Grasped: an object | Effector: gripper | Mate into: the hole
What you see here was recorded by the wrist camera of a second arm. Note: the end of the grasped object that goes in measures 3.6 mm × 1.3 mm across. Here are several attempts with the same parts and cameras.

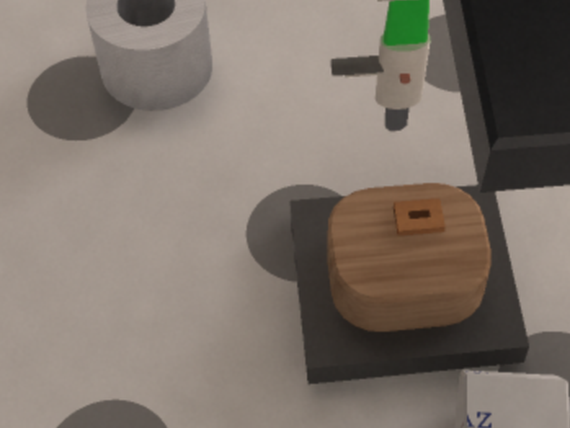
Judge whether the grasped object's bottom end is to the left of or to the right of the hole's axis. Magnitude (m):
0.0058 m left
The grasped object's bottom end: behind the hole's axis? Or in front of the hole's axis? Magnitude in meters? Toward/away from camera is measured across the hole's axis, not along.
0.0035 m in front
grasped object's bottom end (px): [394, 129]
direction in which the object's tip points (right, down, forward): [-0.05, 0.48, 0.87]

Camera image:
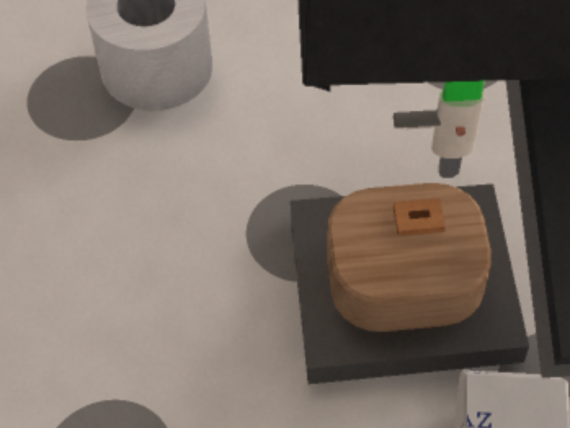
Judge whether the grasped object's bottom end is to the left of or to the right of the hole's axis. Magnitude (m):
0.0041 m right
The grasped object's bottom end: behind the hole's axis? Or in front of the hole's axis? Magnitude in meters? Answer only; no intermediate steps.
0.0009 m behind
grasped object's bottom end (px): [447, 176]
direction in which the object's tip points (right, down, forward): [-0.05, 0.51, 0.86]
